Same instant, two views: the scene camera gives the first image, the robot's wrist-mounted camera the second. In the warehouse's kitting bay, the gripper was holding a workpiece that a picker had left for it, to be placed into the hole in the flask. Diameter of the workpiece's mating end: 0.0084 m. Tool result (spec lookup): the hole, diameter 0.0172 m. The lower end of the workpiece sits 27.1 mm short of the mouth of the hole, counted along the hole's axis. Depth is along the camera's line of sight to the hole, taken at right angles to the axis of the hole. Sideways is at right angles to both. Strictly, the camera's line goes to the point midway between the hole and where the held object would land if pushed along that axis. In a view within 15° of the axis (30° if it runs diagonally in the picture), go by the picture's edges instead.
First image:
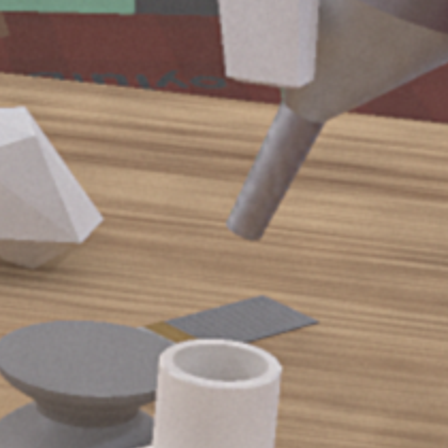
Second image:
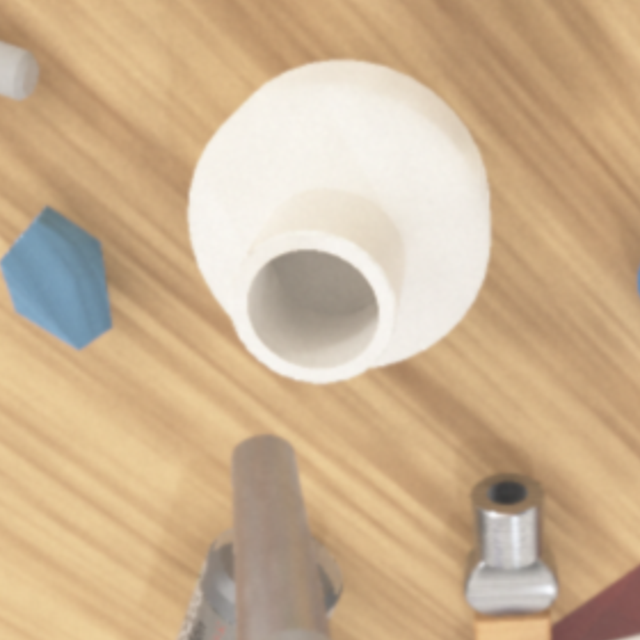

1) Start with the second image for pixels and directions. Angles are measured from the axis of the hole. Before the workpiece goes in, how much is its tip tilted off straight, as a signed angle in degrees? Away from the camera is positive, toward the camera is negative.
-8°

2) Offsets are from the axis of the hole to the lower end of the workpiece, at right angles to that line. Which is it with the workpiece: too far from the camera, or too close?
Too far from the camera, 5 mm.

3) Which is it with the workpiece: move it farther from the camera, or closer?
Move it closer to the camera, 5 mm.

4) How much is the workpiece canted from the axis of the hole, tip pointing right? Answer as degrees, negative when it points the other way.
-19

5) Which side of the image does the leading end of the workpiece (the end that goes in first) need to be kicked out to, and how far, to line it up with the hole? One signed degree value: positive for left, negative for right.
-19°
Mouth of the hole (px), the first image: (220, 362)
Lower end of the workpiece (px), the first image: (243, 230)
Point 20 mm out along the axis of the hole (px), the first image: (229, 257)
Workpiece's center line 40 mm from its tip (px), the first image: (343, 33)
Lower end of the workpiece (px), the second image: (262, 456)
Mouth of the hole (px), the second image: (313, 311)
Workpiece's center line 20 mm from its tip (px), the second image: (281, 612)
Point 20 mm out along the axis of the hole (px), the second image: (285, 385)
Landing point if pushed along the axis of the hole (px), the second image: (303, 344)
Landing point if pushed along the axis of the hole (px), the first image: (230, 373)

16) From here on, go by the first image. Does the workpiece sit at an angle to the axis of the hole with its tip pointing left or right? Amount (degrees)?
Left, 20 deg

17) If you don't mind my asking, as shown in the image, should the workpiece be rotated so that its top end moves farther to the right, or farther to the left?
Its top end should move 20° farther to the left.
